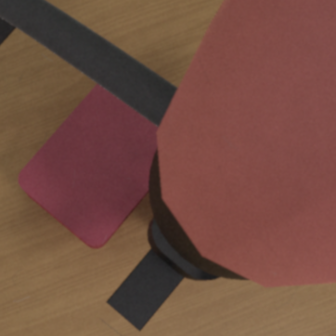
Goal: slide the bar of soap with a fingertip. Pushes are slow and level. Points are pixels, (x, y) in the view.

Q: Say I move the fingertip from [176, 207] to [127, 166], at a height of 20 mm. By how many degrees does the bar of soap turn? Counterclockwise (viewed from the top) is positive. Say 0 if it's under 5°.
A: 0
